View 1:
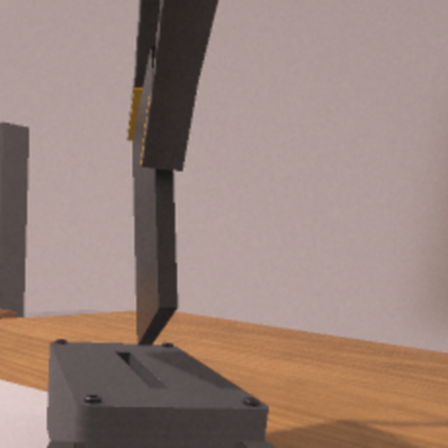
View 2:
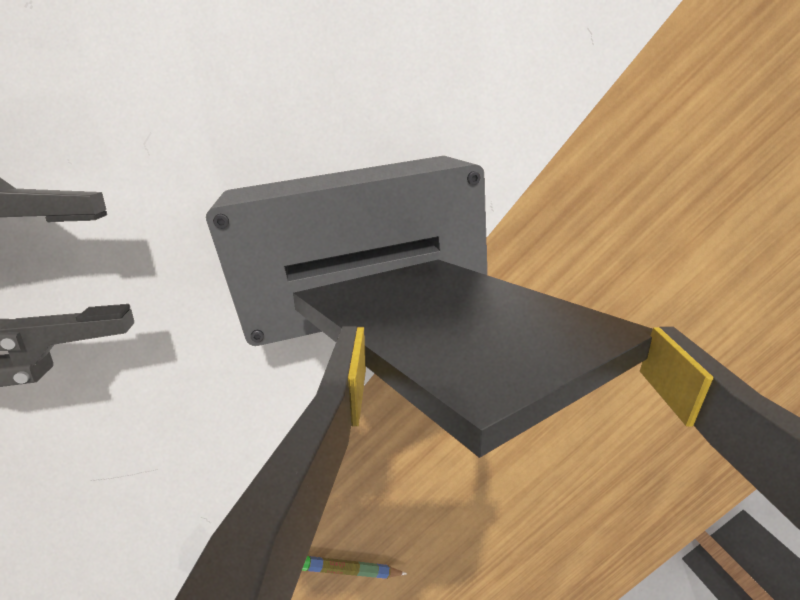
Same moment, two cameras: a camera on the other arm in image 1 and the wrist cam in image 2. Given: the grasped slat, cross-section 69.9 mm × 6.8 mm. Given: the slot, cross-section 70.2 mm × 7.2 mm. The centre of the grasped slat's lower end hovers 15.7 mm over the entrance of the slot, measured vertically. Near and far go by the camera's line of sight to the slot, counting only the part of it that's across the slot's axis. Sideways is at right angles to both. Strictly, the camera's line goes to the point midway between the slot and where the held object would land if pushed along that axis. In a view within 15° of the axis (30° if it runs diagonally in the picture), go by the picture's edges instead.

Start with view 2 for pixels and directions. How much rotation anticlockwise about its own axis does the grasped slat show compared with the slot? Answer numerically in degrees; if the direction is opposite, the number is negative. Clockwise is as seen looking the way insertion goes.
-7
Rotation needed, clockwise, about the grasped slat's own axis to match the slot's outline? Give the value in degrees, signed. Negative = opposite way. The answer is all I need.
-7
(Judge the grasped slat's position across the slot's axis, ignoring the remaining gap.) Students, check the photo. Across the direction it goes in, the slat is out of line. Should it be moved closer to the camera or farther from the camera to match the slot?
Closer
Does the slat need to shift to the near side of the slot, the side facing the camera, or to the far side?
near
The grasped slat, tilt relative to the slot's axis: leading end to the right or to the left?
Left
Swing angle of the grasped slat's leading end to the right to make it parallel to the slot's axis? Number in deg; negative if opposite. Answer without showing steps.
20
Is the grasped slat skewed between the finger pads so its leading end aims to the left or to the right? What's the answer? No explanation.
Left
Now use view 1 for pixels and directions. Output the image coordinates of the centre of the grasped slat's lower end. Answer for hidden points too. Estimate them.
(154, 330)
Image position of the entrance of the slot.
(138, 367)
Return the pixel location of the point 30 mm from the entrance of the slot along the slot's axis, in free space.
(144, 294)
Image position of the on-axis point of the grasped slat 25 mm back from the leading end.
(153, 270)
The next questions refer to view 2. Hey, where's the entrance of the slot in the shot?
(365, 258)
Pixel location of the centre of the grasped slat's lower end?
(373, 281)
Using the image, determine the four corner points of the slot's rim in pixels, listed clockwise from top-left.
(284, 266), (438, 236), (440, 251), (287, 281)
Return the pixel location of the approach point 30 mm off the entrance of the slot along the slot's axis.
(378, 282)
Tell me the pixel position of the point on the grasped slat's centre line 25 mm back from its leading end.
(407, 298)
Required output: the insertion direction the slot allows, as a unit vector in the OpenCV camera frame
[-0.24, -0.40, 0.88]
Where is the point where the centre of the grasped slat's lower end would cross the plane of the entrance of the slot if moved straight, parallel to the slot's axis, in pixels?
(367, 269)
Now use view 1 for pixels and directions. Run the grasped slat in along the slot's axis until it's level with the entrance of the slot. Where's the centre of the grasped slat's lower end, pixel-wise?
(151, 368)
